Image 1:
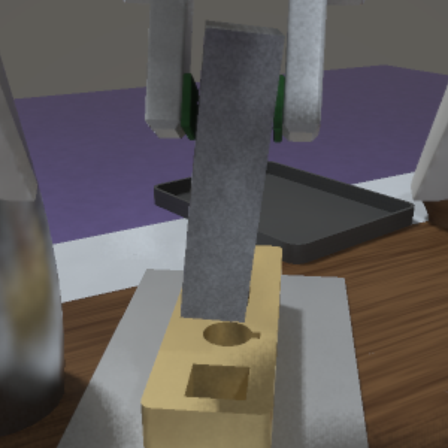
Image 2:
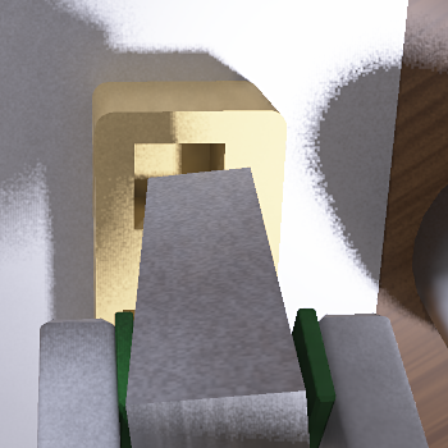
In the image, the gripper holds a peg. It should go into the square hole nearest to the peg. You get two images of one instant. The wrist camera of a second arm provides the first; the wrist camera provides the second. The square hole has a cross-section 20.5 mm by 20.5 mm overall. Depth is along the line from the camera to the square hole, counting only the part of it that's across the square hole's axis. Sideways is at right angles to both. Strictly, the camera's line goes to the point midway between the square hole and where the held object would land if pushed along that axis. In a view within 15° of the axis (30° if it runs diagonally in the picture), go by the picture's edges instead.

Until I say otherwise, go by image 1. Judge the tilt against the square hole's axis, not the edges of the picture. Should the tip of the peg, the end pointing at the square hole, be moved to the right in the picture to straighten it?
Yes

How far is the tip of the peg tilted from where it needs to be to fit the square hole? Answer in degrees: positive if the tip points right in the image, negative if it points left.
-6°

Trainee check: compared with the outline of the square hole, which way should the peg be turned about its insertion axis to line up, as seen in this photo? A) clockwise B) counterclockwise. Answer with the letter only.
A

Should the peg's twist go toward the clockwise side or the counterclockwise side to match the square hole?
clockwise

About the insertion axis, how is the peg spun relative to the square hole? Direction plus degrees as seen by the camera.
CCW 8°

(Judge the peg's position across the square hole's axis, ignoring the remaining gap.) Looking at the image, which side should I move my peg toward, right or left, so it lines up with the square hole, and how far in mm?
Right, 1.9 mm

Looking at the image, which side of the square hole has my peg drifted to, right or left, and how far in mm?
Left, 1.9 mm

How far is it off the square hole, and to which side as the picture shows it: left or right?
1.9 mm to the left

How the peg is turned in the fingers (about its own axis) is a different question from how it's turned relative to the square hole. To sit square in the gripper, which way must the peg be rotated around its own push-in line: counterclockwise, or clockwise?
It must be rotated clockwise, by 8 degrees.

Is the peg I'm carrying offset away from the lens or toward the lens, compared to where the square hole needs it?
It's offset toward the lens.

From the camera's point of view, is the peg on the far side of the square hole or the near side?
The near side
